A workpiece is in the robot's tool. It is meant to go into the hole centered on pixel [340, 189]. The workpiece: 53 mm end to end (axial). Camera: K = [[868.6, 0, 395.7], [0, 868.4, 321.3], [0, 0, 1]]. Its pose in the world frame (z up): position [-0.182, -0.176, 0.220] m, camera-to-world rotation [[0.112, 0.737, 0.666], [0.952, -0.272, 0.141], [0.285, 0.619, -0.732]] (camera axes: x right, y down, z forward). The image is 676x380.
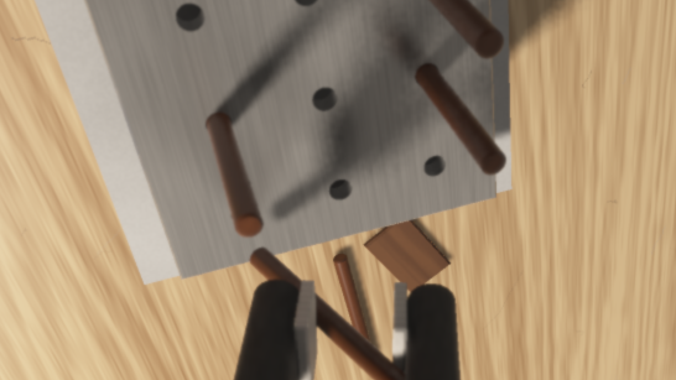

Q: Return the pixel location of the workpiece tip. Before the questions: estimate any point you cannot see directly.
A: x=258, y=255
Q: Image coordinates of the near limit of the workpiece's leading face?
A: x=255, y=249
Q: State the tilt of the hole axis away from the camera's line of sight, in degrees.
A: 34
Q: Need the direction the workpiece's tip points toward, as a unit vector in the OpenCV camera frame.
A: [-0.61, -0.53, 0.59]
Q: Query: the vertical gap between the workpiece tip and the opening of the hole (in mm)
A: 7.5
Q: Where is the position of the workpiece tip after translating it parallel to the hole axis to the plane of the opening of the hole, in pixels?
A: x=252, y=236
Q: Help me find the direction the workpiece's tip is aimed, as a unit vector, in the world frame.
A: [-0.07, -0.36, -0.93]
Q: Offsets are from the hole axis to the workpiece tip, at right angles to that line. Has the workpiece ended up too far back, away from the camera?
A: Yes
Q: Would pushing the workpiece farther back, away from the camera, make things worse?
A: Yes
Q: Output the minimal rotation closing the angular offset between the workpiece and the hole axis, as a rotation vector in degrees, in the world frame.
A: [21, -4, 0]
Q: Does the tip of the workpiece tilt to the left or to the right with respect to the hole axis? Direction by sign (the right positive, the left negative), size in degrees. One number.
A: -20
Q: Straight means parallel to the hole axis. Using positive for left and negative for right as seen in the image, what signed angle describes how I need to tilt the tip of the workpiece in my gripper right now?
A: -20°
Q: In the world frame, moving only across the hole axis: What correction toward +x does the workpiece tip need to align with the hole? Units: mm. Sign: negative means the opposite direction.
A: -5.7
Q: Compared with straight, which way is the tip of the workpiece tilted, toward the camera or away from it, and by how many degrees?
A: Toward the camera, 7°
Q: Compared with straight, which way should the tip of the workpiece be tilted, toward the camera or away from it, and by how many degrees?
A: Away from the camera, 7°
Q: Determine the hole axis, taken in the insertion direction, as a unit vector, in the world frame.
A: [0.00, 0.00, -1.00]
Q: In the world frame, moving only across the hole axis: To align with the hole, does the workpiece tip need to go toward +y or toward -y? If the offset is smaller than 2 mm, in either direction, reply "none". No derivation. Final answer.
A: +y
